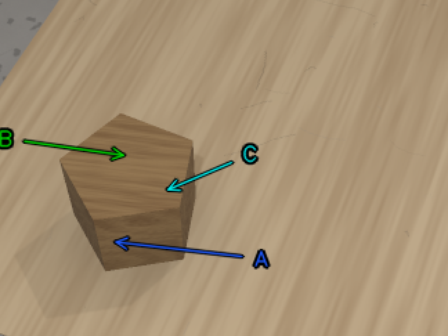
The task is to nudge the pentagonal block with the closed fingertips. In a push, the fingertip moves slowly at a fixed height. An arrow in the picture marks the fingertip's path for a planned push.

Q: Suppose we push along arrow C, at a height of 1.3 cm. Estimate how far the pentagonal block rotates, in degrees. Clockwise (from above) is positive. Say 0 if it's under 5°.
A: 0

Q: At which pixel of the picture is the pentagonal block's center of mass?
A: (133, 195)

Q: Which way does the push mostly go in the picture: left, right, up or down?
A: left

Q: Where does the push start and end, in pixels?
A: From (231, 162) to (168, 189)
